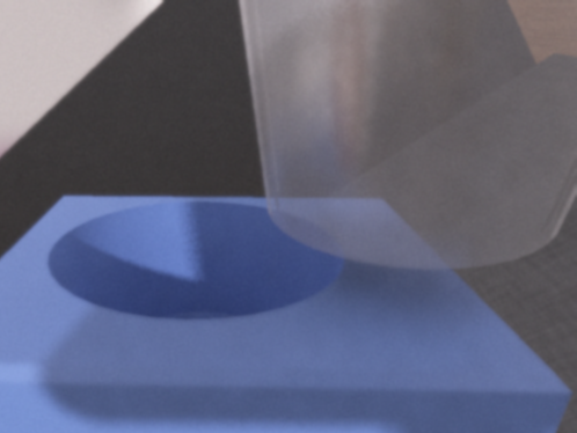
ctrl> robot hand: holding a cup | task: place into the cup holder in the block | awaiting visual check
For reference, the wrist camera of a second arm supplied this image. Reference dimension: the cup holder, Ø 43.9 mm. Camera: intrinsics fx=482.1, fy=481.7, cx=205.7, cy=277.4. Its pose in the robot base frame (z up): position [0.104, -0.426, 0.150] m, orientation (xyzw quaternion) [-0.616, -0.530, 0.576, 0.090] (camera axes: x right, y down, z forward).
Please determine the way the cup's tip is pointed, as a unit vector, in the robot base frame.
[0.04, -0.56, -0.83]
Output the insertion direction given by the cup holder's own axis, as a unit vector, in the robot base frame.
[0.13, -0.60, -0.79]
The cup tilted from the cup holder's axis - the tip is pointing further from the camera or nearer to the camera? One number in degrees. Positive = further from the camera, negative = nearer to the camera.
5
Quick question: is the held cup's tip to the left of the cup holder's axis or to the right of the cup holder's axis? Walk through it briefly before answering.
Tip at (400, 203), cup holder at (196, 244)
Gap along the axis ≈ 7.7 mm
Pushed straight in, it lands at (391, 253)
Its miss has a component of 195.0 px to the right
Scale that way ≈ 6.76 px/mm
Offset = 195.0 / 6.76 = 28.8 mm
Answer: Right
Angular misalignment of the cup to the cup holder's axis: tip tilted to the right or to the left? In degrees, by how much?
Right, 3°
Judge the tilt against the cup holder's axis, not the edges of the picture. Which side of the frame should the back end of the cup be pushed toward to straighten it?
Right
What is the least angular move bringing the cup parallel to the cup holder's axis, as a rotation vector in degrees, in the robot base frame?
[-3, -4, 3]
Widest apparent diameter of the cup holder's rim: 296 px
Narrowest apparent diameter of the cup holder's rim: 117 px
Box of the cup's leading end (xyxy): [268, 161, 557, 268]
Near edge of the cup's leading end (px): (427, 268)
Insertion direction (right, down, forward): [0.00, 0.90, 0.45]
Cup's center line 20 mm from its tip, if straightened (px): (430, 44)
